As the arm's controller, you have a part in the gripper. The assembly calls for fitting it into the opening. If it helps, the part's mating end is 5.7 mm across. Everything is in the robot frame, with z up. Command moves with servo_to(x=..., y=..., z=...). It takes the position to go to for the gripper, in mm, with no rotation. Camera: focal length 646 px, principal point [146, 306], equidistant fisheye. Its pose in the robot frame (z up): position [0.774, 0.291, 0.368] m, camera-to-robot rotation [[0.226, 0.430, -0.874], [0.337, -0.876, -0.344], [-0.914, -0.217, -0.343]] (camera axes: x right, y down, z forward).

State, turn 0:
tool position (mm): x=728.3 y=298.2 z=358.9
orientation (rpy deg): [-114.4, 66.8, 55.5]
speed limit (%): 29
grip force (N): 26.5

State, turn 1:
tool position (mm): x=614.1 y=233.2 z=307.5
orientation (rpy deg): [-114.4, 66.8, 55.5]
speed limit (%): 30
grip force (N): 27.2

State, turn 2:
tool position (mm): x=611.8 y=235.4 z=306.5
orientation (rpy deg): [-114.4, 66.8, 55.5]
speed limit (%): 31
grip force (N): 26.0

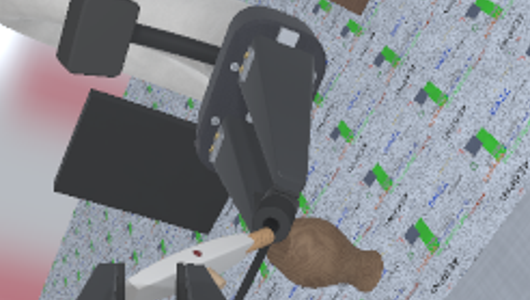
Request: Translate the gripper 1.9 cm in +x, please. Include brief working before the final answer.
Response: Now at x=611.8 y=235.4 z=306.5
Move by x=19.0 y=0.0 z=0.0
x: 611.8 + 19.0 = 630.8
y: 235.4 + 0.0 = 235.4
z: 306.5 + 0.0 = 306.5
Answer: servo_to(x=630.8, y=235.4, z=306.5)
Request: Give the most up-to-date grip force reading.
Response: 26.0 N
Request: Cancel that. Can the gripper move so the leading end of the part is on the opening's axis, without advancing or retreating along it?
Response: servo_to(x=610.9, y=232.7, z=306.6)
